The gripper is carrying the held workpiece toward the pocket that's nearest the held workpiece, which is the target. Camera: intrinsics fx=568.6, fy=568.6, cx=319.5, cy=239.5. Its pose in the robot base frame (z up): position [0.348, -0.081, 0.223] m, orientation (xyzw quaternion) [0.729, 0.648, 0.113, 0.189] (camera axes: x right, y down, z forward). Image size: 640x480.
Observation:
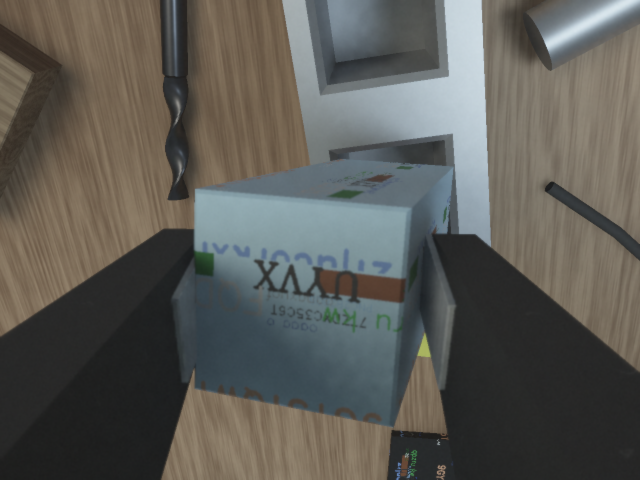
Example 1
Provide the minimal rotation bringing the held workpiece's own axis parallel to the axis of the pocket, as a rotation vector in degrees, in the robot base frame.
[-10, 15, 0]
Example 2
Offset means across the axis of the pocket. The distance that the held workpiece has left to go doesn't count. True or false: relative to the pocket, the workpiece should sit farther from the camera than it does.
True
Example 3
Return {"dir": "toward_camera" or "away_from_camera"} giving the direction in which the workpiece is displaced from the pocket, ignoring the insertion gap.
{"dir": "toward_camera"}
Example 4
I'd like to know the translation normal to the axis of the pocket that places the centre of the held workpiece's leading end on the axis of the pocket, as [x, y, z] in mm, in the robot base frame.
[1.3, 1.5, 0.0]
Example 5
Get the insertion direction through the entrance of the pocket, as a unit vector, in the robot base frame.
[0.00, 0.00, -1.00]
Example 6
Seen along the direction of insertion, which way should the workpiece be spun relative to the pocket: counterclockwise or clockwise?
It should be spun counterclockwise.
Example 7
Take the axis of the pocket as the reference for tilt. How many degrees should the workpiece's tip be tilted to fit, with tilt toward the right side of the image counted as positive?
-10°
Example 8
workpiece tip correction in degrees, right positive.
-10
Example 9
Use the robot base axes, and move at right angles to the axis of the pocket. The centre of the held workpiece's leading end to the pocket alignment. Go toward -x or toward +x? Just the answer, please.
+x
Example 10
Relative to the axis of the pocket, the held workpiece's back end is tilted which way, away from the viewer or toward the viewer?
toward
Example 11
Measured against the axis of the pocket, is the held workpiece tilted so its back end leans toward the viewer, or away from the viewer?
toward
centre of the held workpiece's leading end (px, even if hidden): (392, 217)
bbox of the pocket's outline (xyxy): [336, 141, 452, 251]
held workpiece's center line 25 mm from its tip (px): (372, 235)
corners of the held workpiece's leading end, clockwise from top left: (343, 160), (451, 168), (441, 275), (338, 263)
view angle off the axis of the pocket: 21°
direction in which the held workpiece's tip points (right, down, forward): [0.28, -0.18, 0.94]
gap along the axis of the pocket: 16.0 mm
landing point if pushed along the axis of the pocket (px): (390, 195)
